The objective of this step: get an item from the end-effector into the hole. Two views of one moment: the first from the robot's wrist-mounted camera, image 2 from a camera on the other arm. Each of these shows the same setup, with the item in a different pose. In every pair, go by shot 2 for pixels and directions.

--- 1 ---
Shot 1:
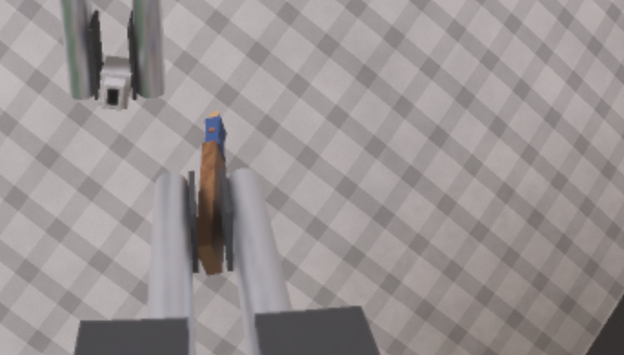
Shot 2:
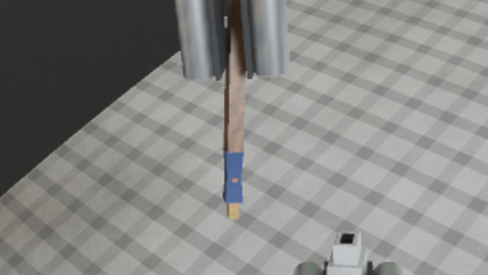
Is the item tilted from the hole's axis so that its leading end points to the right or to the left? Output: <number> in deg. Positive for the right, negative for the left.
-5
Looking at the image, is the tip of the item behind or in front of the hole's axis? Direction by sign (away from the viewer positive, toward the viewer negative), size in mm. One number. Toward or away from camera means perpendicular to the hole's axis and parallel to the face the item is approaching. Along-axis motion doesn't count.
8.9
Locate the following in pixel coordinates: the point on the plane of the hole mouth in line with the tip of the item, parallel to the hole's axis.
(234, 229)
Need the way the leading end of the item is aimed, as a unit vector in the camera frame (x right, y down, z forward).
[-0.04, 0.97, 0.24]

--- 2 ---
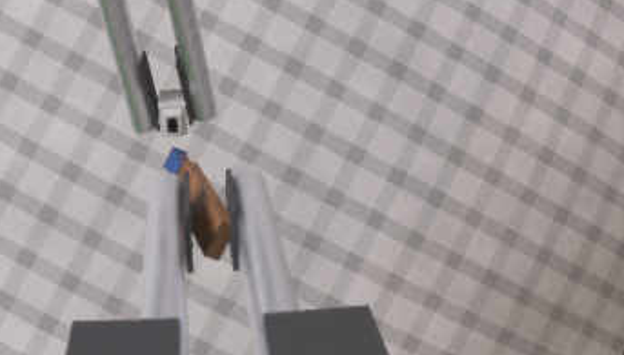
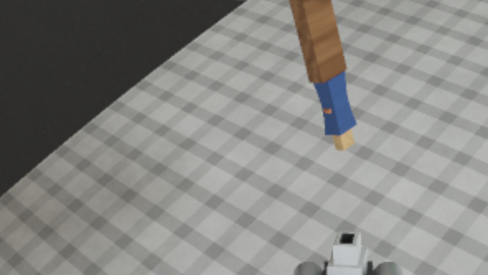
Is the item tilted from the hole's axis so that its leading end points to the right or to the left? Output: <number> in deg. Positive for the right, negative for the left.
11
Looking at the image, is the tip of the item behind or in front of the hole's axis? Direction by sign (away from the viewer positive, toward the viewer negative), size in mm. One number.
0.0
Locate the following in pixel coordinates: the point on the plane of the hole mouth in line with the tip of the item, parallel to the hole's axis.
(347, 238)
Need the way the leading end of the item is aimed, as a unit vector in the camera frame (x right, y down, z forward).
[0.22, 0.88, 0.43]

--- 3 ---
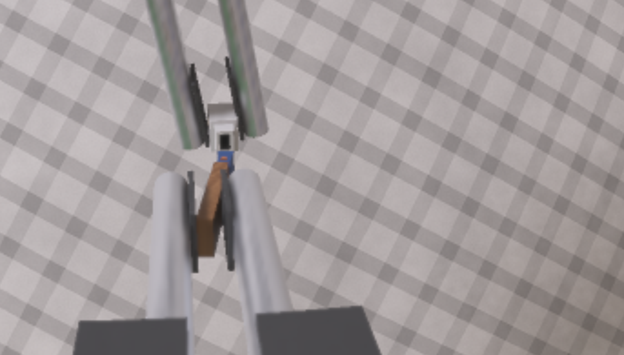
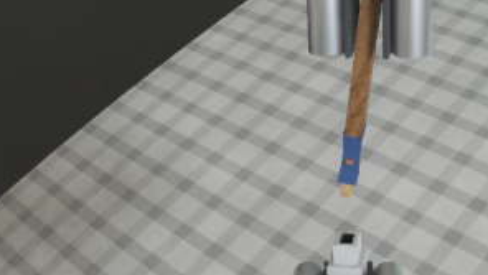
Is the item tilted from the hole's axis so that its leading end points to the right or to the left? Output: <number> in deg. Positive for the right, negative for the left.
-8
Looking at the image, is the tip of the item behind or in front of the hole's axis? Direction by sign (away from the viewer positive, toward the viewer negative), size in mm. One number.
0.0
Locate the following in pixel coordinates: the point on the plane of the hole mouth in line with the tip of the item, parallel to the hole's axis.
(347, 238)
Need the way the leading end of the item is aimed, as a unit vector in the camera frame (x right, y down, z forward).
[-0.11, 0.84, 0.53]

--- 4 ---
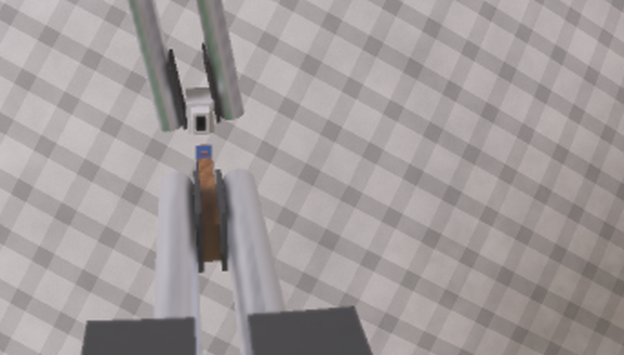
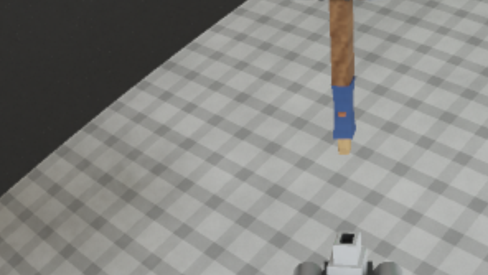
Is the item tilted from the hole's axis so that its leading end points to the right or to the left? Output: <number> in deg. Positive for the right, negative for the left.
0
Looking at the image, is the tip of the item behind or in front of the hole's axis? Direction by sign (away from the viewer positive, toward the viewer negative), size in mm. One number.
0.0
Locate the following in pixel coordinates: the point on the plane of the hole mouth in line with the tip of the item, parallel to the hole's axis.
(347, 238)
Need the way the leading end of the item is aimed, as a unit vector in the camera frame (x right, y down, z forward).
[0.03, 0.89, 0.46]
